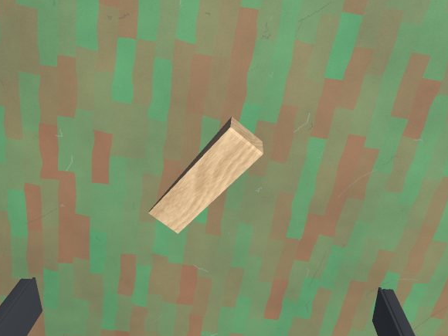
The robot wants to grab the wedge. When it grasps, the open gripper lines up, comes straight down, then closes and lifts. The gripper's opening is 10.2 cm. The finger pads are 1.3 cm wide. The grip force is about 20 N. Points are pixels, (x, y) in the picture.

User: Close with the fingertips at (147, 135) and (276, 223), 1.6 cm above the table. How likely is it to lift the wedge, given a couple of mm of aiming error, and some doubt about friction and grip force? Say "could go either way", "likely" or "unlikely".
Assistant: could go either way
